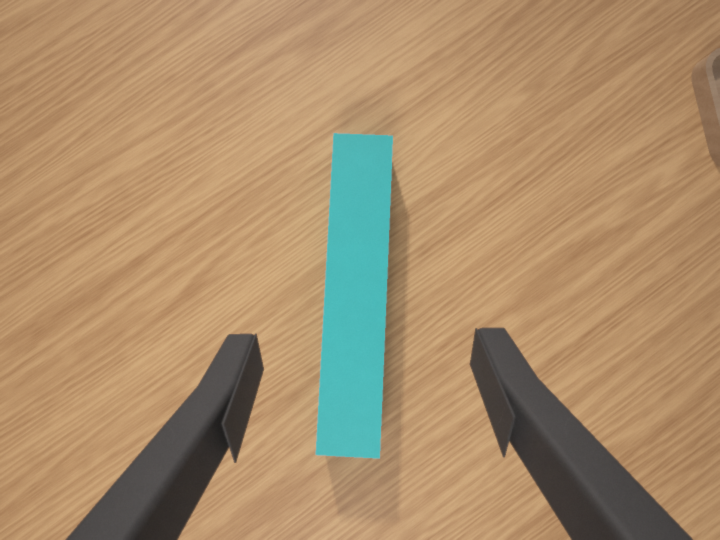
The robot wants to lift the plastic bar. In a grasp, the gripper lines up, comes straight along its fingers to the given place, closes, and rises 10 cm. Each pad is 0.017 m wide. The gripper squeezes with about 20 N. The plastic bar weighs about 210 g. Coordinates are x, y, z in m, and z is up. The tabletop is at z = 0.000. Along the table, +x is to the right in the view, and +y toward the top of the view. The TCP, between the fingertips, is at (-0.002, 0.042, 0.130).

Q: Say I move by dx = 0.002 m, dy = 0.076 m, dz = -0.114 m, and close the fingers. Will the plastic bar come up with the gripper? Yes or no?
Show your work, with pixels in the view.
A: Open fingertips: (313, 215) and (424, 211)
Their height above the table: 0.015 m
Way in: clear.
The fingers overlap it by 0.024 m from their tips.
Width at the pads: 0.040 m
Once gripped, the pads press on it about 5° from head-on.
Weight: about 210 g
Center of mass: (356, 290)
The pads can hold that.
Answer: Yes

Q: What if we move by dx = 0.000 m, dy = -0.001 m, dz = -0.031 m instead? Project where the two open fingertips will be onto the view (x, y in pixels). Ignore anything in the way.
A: (280, 346) and (451, 341)

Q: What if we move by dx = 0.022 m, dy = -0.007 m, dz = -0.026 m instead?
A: (328, 359) and (506, 355)

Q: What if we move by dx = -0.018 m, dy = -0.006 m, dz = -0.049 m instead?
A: (251, 351) and (406, 347)

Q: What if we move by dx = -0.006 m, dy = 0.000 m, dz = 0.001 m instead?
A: (242, 352) and (454, 346)
